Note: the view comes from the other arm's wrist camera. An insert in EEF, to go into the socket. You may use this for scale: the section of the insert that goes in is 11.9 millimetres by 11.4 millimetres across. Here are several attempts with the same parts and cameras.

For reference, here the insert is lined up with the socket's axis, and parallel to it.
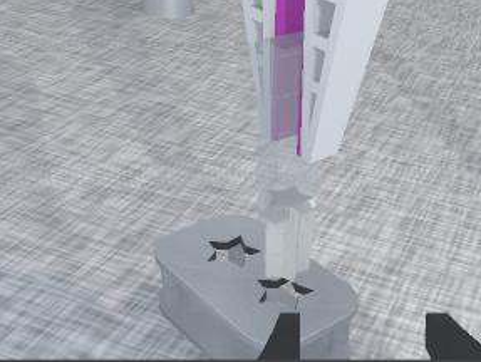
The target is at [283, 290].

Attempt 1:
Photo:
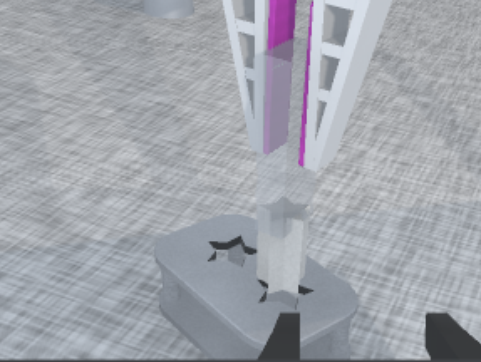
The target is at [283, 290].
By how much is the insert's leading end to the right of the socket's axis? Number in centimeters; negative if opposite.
-0.07

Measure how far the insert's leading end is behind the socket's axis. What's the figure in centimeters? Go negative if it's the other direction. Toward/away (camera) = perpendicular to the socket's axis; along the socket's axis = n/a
-0.47

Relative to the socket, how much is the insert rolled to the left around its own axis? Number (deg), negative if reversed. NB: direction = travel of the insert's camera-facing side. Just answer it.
-18.9

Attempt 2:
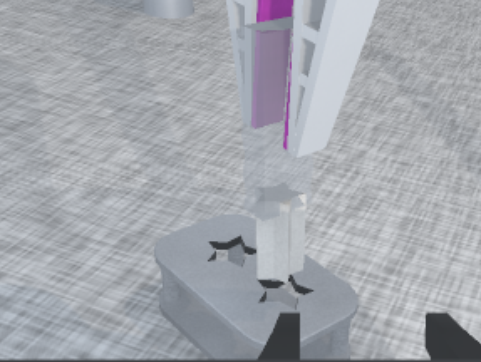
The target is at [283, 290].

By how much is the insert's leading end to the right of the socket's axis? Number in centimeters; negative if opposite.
-0.17

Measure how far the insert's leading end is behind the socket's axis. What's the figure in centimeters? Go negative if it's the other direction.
-0.56

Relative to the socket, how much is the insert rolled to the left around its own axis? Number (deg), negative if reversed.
0.0

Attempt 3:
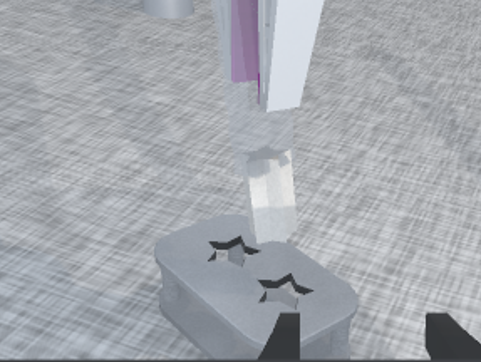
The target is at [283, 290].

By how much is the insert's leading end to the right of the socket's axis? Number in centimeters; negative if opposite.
-0.32

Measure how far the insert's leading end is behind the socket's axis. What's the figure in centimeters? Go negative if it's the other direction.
0.36

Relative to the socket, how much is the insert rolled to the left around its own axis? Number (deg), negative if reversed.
-11.1

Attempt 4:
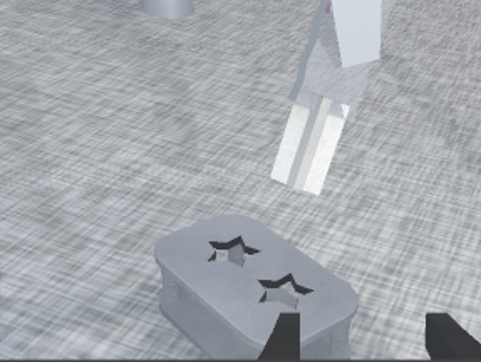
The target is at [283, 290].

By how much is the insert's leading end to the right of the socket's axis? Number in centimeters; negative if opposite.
0.13

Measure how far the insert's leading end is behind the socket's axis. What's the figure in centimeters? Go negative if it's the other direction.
0.13

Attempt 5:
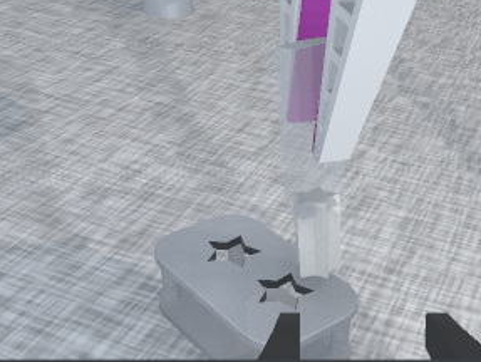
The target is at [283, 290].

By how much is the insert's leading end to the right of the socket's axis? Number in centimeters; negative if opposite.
0.85

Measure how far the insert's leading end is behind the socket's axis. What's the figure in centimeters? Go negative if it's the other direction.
0.73

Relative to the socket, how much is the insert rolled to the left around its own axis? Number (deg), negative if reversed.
-2.7

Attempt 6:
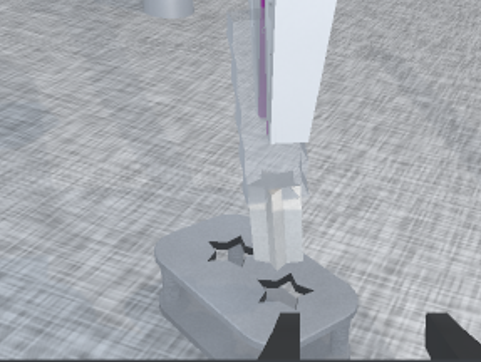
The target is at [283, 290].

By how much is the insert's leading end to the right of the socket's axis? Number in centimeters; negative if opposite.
-0.15

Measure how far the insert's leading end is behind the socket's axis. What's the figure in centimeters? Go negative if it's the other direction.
-0.23

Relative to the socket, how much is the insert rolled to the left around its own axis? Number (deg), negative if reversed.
27.5

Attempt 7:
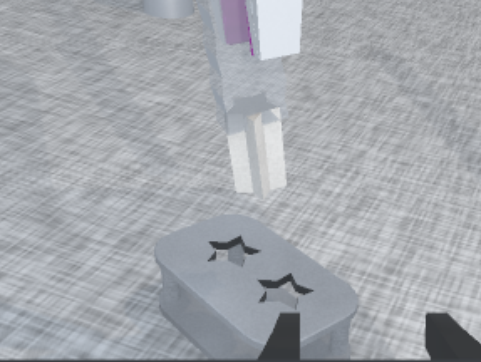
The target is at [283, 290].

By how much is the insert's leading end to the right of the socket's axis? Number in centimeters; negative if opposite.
-0.67

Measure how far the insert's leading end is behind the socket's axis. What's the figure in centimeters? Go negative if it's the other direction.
0.42

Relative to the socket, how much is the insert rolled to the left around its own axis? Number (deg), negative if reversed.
14.7
